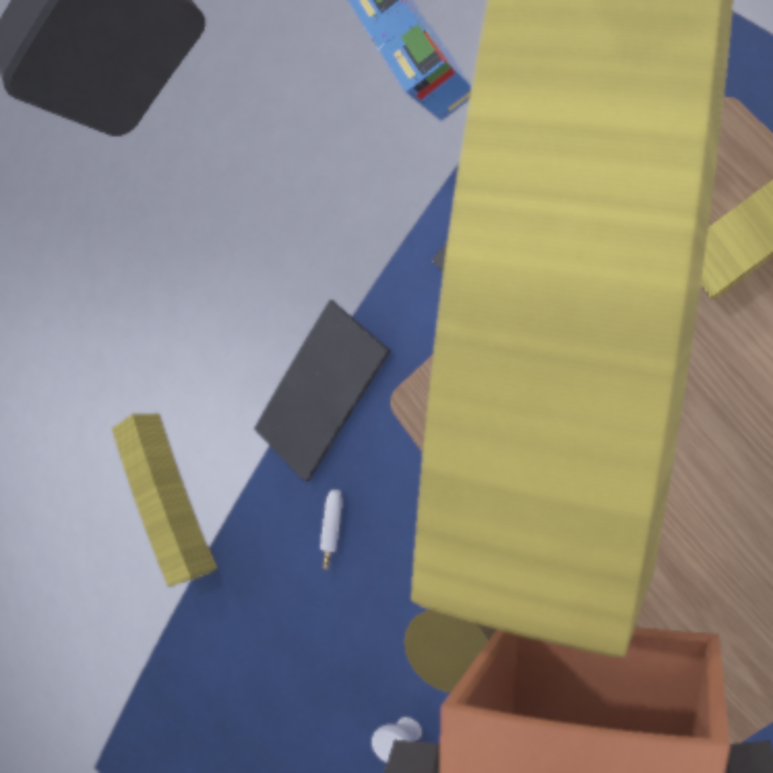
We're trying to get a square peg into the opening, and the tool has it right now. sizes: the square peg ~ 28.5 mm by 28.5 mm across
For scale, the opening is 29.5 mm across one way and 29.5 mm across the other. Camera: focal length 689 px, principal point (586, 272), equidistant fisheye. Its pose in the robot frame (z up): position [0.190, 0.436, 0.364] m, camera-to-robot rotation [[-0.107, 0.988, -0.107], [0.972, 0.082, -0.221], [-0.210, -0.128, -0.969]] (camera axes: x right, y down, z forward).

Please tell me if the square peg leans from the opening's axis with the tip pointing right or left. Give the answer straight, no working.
left
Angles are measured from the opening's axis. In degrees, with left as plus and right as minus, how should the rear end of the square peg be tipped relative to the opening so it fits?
+3°
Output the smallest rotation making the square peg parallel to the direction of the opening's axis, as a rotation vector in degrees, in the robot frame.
[0, -5, 4]
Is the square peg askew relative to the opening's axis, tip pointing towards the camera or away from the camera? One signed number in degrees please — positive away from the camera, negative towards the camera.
6
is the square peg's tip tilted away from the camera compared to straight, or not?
yes
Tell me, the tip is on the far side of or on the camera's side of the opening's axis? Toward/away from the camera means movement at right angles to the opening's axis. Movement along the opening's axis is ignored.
far side
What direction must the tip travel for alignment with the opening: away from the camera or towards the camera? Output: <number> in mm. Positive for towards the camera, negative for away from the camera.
9
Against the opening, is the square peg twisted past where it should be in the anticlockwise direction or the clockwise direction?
clockwise
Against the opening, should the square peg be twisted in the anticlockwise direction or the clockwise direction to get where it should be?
anticlockwise
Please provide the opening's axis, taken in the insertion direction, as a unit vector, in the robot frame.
[1.00, 0.02, -0.02]
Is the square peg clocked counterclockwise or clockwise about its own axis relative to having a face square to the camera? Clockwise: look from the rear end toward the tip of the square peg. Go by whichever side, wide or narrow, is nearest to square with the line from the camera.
clockwise
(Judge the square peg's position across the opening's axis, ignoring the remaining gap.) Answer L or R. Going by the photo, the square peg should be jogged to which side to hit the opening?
R
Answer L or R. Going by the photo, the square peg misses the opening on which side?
L
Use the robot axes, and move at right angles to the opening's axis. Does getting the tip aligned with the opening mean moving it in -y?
no
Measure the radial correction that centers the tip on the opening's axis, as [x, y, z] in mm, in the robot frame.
[-0.1, 10.4, 6.7]
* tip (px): (543, 593)
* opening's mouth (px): (600, 670)
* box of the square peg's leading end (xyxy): [422, 542, 644, 657]
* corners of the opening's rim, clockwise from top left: (519, 616), (707, 637), (711, 736), (462, 702)
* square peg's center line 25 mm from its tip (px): (566, 431)
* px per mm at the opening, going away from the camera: 3.2
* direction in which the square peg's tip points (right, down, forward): [-0.14, 0.99, 0.01]
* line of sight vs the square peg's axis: 63°
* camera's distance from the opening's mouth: 9.8 cm
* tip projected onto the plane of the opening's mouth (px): (540, 638)
